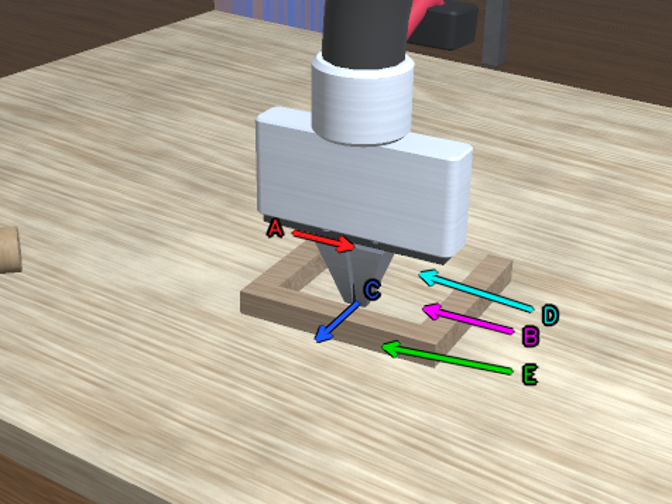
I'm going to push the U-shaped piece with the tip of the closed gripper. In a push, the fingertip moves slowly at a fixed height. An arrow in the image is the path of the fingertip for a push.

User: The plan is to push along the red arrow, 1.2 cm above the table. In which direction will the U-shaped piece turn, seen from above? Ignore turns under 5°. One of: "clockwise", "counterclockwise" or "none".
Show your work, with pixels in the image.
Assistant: The push goes from [294, 232] to [351, 246].
In the image, it goes mostly right.
The center of mass is at [369, 295]. Projected to the push's height, it's at [369, 290].
The push's line passes above the center of mass.
Pushing right, above the center of mass, turns it clockwise.
Answer: clockwise
